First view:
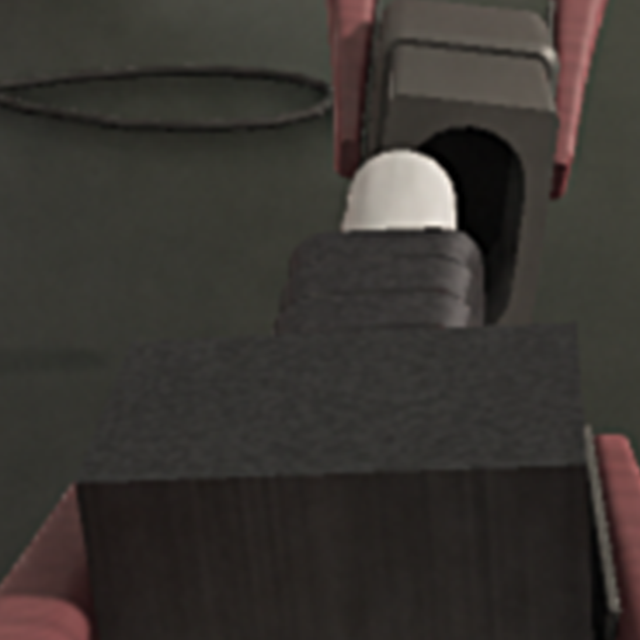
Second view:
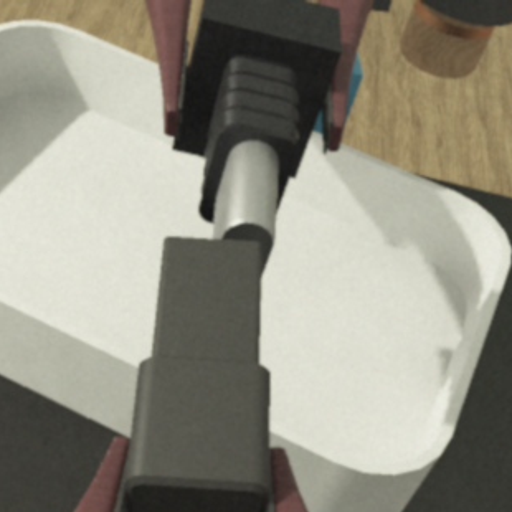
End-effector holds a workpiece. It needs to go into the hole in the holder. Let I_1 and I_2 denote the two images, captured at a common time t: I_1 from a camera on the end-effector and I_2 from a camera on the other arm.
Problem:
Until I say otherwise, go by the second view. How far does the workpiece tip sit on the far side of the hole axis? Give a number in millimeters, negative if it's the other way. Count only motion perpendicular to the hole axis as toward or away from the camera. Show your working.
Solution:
The second view: tip at (240,263), hole at (209,291)
The first view: tip at (405,246), hole at (459,235)
Let g be the gap along the axis, d the offset away from the second view's camera, and s the offset to the right in the second view
s ≈ 4.7 mm
In the second view it looks 4.8 mm out along the axis: 0.76 g - 0.65 d + 0.01 s = 4.8
In the first view it looks 0.6 mm out along the axis: 0.28 g + 0.94 d - 0.19 s = 0.6
Solving: g = 6.1 mm, d = -0.2 mm
Answer: -0.2
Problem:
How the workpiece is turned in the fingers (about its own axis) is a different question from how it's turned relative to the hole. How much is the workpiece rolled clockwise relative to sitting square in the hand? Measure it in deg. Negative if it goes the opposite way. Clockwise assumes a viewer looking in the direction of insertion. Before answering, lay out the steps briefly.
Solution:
Across its tip, its midline runs from (215,257) to (265,268)
Square in the fingers, that would run from (215,260) to (266,265)
So it's rolled about 8° counterclockwise
Answer: -8
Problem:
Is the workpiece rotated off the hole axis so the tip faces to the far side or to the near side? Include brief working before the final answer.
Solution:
Tip at (240,263)
50 mm back along its center line: (252,95)
If it were straight, that would be at (248,68)
The difference has a component of 25.9 px to the far side
At about 4.31 px/mm, that's 25.9 / 4.31 = 6.0 mm
Its rear end leans asin(6.0 / 50) = 7° that way, so its tip points to the near side
Answer: Near side
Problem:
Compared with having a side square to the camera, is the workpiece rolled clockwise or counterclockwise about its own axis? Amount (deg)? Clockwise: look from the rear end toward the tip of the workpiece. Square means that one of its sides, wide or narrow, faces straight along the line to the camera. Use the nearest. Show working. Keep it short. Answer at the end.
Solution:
Across its tip, its midline runs from (215,257) to (265,268)
Square to the camera, that would run from (215,261) to (266,264)
So it's rolled about 11° counterclockwise
Answer: 11 degrees counterclockwise
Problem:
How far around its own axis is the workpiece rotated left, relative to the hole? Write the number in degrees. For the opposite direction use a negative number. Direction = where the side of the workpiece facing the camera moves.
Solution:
-10
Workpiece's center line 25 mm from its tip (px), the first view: (389,381)
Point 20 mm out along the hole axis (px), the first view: (463,307)
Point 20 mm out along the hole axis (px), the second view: (215,201)
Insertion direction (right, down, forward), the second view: [-0.06, 0.82, -0.57]
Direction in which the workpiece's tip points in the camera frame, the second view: [-0.08, 0.75, -0.66]
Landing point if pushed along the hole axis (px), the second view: (239,291)
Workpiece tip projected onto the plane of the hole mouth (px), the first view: (406,226)
